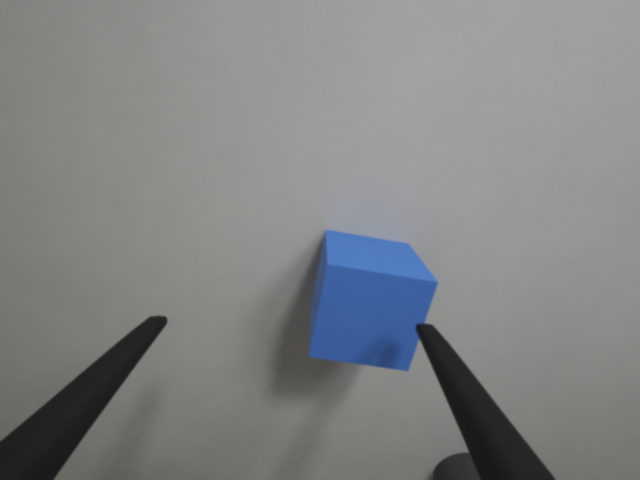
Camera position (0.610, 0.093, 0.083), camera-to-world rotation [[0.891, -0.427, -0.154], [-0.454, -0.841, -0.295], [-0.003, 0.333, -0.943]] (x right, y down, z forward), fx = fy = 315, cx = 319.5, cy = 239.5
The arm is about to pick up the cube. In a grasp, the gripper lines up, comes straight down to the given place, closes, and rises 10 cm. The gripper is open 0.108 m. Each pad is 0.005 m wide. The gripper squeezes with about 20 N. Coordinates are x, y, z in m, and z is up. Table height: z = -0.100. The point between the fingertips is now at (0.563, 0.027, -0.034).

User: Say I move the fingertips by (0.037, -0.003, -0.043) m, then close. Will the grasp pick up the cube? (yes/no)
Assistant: yes

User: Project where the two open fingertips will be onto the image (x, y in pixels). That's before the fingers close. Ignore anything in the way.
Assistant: (262, 253) and (458, 259)
